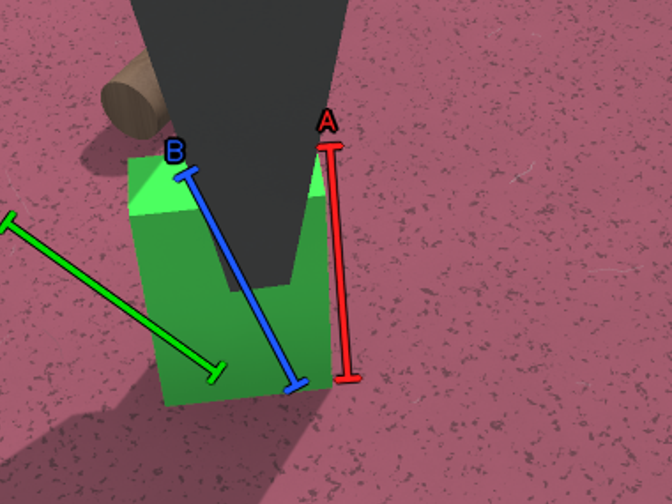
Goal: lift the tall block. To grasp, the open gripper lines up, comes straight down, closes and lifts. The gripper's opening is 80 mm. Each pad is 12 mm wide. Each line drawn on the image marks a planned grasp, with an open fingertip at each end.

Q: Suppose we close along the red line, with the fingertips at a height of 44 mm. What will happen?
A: It's held firmly, and lifts cleanly.
